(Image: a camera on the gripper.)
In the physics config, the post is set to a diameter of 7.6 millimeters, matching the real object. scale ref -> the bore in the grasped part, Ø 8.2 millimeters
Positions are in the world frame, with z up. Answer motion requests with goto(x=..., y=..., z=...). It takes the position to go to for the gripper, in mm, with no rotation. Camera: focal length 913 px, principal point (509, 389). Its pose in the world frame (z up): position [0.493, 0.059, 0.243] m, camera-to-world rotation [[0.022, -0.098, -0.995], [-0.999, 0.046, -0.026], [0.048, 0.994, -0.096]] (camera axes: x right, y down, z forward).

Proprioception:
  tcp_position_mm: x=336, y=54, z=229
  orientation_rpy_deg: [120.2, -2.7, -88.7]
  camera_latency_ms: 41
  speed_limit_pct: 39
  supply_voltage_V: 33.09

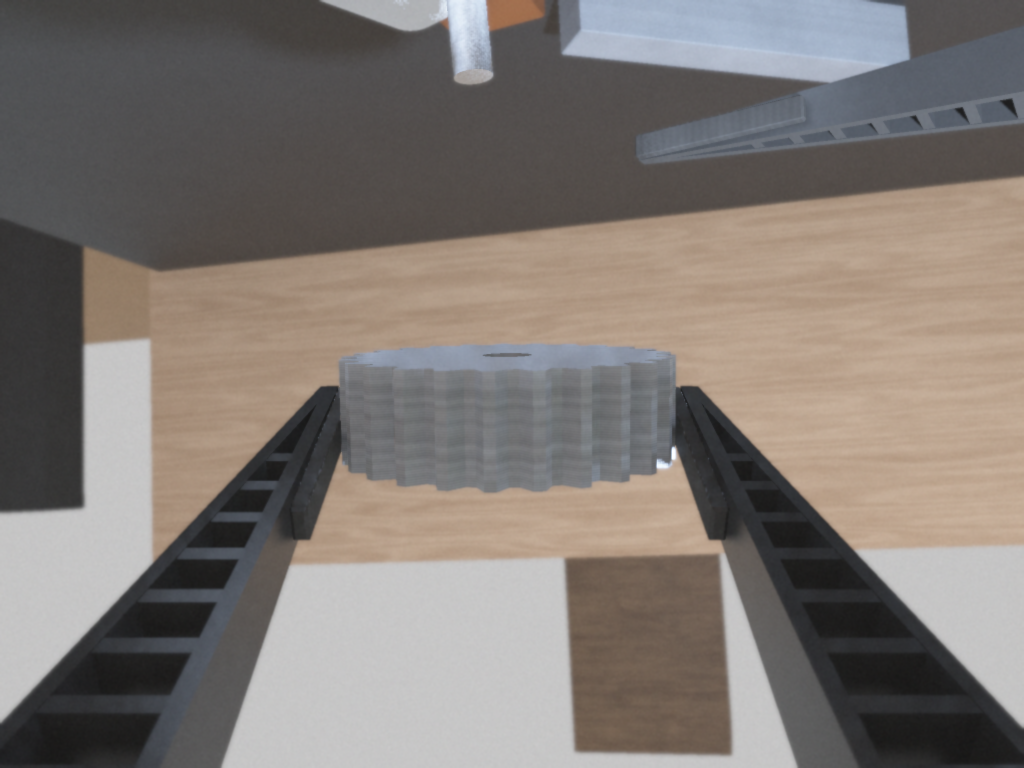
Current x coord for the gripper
336
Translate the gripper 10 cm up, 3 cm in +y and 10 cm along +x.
goto(x=436, y=84, z=329)
